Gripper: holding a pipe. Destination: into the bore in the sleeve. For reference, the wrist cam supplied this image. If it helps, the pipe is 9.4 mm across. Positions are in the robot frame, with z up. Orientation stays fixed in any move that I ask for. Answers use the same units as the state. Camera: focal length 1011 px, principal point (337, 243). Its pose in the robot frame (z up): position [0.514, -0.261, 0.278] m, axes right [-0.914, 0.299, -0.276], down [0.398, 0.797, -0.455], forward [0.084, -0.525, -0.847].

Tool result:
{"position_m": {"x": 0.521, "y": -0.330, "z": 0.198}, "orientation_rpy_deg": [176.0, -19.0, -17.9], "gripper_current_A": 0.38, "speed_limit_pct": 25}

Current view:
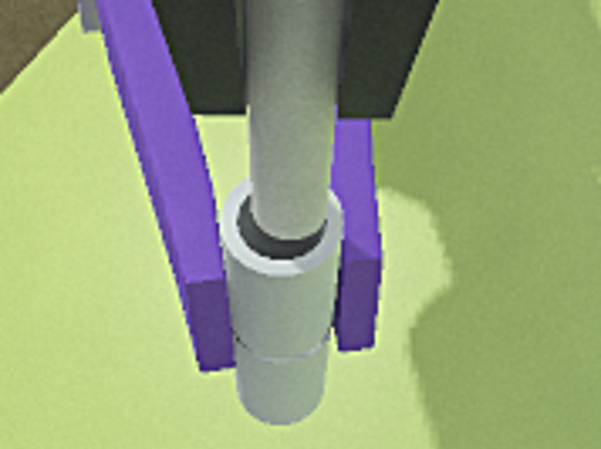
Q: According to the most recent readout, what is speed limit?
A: 25%

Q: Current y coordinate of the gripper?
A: -0.330 m
